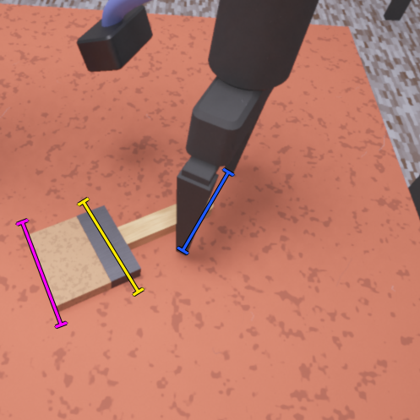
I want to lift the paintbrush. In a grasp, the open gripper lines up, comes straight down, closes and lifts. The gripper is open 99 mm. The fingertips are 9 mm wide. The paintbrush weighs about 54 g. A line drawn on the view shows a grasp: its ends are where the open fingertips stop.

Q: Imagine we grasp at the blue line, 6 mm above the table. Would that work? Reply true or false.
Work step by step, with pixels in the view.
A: Open fingertips: (182, 250) and (228, 172)
Way in: clear.
The fingers overlap it by 6 mm from their tips.
They only catch its edge, so the first finger pushes it aside.
Answer: false
